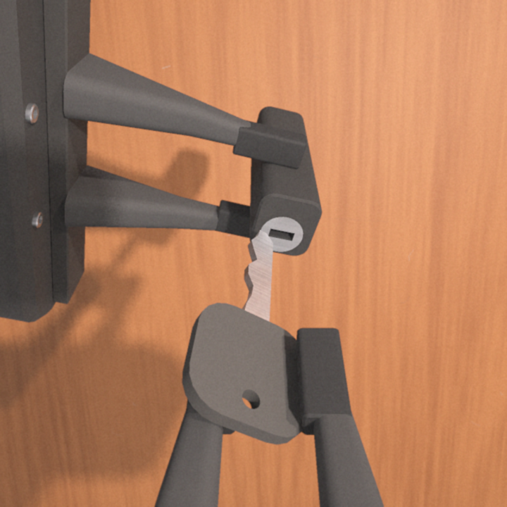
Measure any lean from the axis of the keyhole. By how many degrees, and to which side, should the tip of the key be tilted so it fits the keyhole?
3° to the left
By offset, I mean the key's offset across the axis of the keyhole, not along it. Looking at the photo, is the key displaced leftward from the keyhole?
Yes
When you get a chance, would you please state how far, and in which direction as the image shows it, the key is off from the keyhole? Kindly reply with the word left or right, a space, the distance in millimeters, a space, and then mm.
left 5.9 mm
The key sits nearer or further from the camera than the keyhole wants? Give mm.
Nearer, 3.7 mm.
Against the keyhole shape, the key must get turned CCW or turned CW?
CCW
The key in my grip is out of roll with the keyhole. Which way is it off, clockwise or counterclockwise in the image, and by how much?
Clockwise, by 17°.
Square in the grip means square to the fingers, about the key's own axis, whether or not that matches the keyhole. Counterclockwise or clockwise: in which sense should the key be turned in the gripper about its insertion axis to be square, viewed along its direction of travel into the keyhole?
Counterclockwise
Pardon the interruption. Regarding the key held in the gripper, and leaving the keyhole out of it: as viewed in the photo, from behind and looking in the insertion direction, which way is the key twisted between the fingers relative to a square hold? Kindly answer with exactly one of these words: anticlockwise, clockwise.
clockwise
